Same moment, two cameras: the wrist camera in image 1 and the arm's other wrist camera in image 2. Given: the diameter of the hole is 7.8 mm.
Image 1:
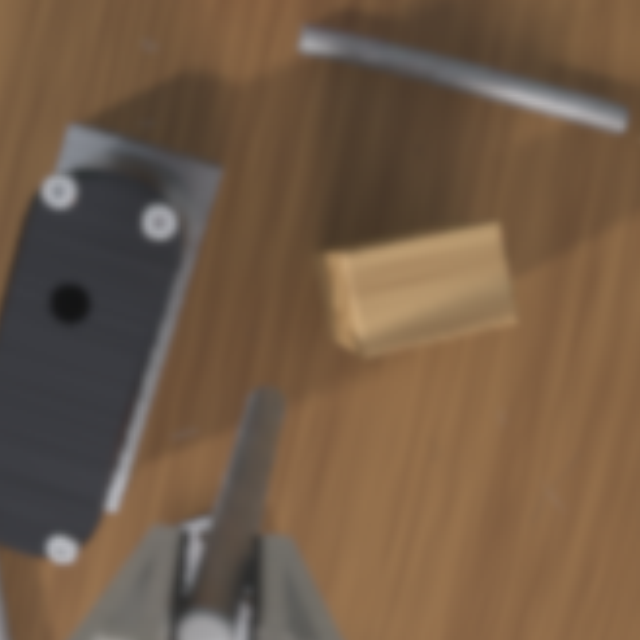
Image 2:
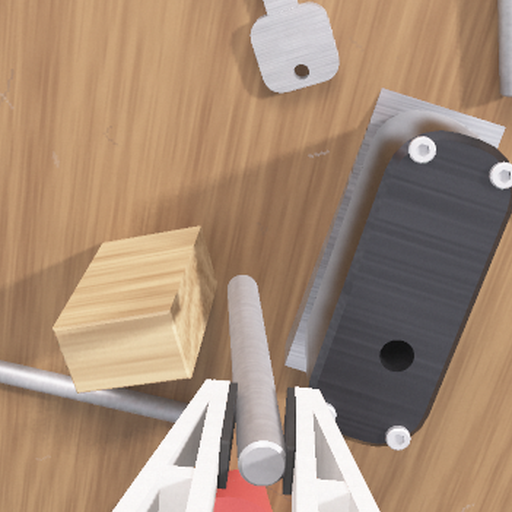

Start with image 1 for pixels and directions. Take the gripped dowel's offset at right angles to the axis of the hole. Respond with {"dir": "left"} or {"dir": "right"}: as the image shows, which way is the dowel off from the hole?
{"dir": "right"}
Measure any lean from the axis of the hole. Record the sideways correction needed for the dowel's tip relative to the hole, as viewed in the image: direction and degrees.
Left, 5°
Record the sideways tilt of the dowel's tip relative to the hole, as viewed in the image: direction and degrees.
Right, 5°
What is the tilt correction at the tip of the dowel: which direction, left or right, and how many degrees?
Left, 5°
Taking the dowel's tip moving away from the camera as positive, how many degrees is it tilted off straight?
-3°
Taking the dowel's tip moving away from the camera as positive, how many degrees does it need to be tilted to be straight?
3°
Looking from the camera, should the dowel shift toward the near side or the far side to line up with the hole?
Near side
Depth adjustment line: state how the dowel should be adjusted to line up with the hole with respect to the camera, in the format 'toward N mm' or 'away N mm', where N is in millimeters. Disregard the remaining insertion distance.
toward 6 mm
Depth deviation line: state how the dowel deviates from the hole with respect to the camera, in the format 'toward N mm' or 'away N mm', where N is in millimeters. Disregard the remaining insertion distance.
away 6 mm
